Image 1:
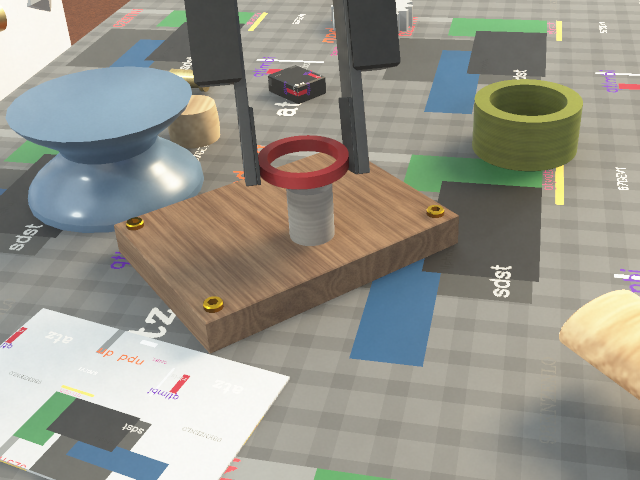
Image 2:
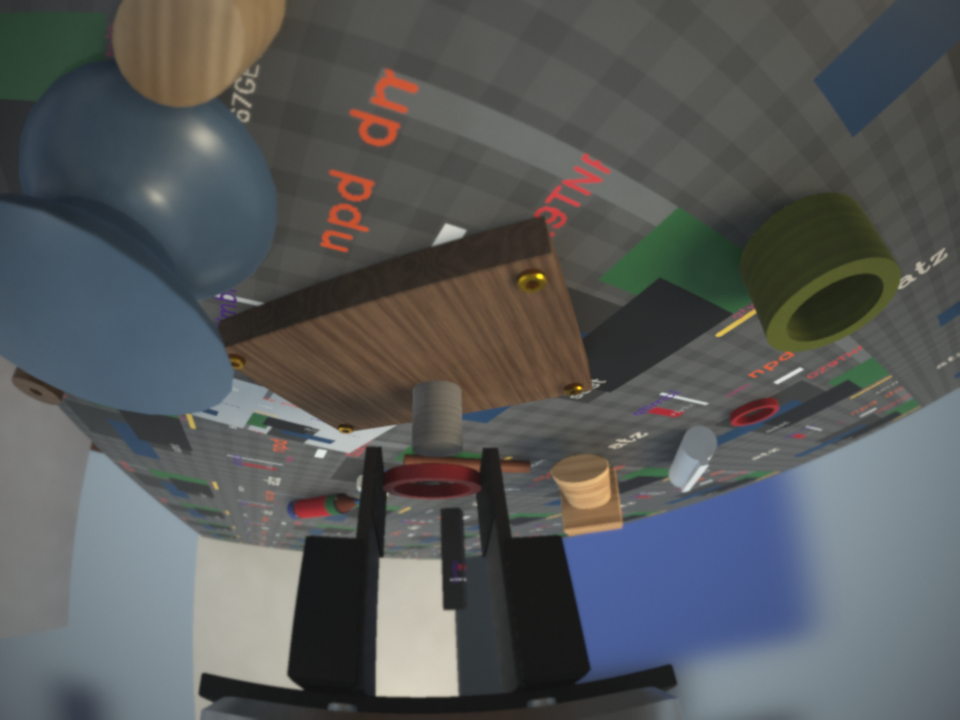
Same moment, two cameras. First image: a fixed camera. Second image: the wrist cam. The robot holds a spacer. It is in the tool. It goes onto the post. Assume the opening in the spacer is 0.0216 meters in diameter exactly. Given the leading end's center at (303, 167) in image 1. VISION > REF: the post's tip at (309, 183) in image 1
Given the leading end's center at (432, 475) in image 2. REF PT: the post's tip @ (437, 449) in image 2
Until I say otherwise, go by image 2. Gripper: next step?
It's lined up and straight, so slide it straight on.
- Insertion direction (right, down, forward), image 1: [0.05, 0.84, 0.54]
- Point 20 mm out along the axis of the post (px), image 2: (438, 519)
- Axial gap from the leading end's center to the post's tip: 7 mm
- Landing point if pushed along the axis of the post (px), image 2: (431, 452)
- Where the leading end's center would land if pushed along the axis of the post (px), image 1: (305, 187)
